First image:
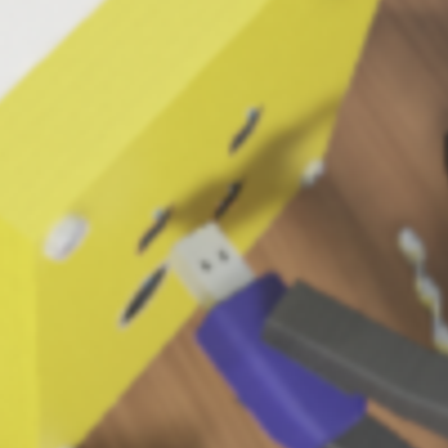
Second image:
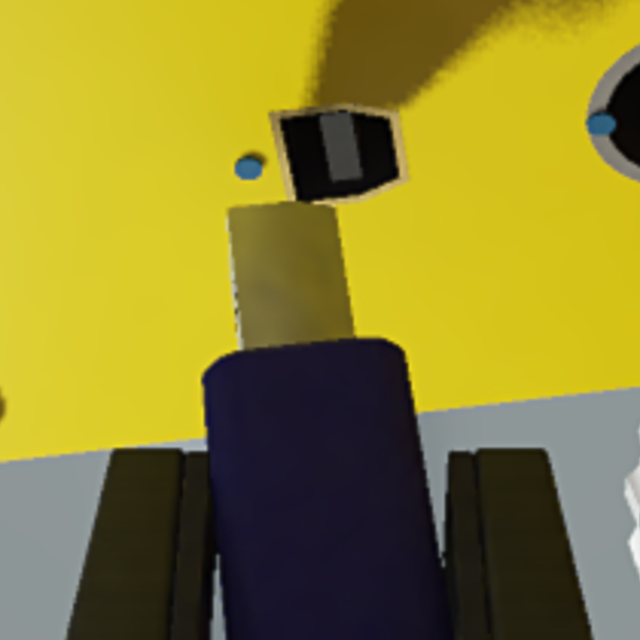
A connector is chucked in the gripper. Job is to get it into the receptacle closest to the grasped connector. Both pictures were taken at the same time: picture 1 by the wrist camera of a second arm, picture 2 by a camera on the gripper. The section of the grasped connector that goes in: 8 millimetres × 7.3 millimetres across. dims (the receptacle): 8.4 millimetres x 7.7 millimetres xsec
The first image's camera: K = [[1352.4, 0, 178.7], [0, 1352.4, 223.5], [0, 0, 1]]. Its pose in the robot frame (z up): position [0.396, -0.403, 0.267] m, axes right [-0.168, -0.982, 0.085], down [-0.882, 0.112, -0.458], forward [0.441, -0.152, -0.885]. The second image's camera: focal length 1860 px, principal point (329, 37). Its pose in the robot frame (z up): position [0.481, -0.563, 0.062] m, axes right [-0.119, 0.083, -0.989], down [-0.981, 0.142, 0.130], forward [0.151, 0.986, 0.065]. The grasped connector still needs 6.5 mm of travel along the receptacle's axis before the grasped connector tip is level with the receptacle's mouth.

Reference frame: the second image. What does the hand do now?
Tilt the connector's back end 5° left and 14° towards the camera, pivoting on its tip. Turn it 8° counterclockwise, as seen from its back end. Move the connector 4.4 mm right and 0.8 mm towards the camera. Then guide it straight in.
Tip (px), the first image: (186, 243)
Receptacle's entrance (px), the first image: (153, 231)
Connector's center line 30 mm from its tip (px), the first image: (304, 393)
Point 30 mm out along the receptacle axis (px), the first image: (302, 341)
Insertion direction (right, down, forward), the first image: [-0.78, -0.58, 0.22]
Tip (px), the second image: (281, 230)
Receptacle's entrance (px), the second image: (341, 154)
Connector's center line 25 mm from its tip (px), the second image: (328, 587)
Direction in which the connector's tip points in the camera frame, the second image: [-0.13, -0.80, 0.59]
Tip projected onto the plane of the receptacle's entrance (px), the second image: (280, 165)
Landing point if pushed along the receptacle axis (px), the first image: (154, 220)
